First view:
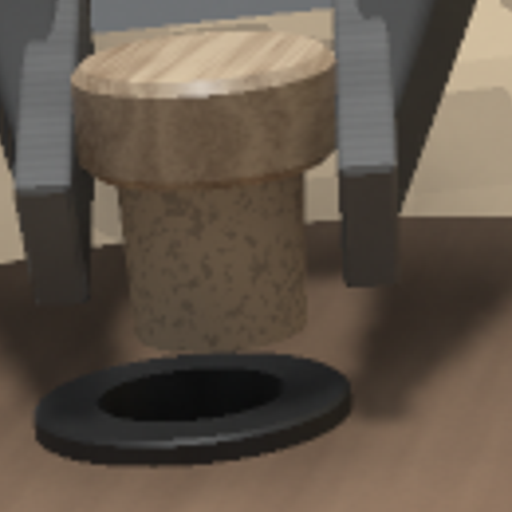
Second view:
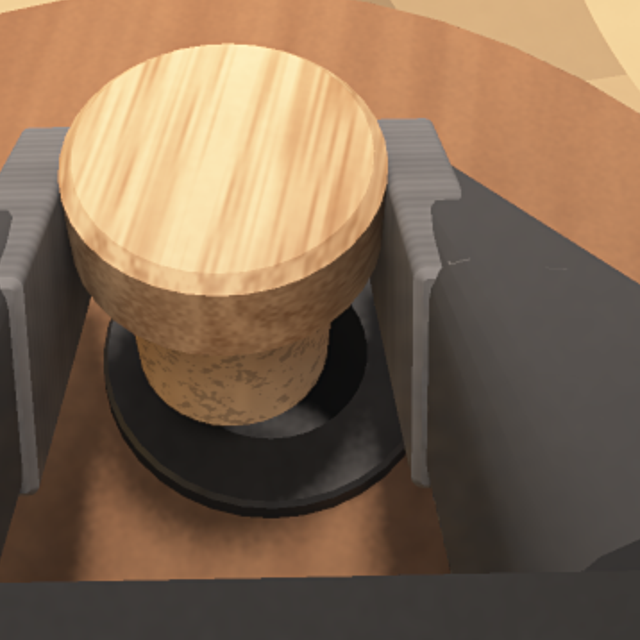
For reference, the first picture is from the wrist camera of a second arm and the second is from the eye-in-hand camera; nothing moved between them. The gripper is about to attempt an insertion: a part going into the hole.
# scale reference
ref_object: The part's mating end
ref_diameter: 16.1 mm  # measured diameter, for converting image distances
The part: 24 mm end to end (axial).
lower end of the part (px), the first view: (220, 327)
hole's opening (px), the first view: (191, 394)
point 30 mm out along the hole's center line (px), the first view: (159, 47)
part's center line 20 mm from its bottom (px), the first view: (204, 98)
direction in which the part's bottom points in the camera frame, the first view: [0.08, 0.89, 0.45]
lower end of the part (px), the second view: (233, 341)
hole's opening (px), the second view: (268, 347)
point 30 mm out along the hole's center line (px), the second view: (271, 120)
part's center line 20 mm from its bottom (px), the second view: (224, 183)
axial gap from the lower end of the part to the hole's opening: 5 mm
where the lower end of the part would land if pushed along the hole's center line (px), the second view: (234, 373)
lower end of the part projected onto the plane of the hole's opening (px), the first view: (225, 384)

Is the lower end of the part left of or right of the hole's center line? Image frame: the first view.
right

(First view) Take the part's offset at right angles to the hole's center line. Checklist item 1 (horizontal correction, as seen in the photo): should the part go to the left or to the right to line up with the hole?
Left

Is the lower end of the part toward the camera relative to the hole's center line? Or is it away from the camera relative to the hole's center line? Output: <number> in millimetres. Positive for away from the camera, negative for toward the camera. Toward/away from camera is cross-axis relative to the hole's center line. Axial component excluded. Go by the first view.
+2

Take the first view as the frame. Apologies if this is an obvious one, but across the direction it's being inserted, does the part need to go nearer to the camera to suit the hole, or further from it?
nearer

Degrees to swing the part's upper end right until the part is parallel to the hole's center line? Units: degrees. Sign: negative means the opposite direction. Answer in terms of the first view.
-1

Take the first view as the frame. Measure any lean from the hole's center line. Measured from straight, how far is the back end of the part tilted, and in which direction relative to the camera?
2°, toward the camera

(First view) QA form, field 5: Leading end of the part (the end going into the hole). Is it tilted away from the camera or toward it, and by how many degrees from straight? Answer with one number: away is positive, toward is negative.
2°
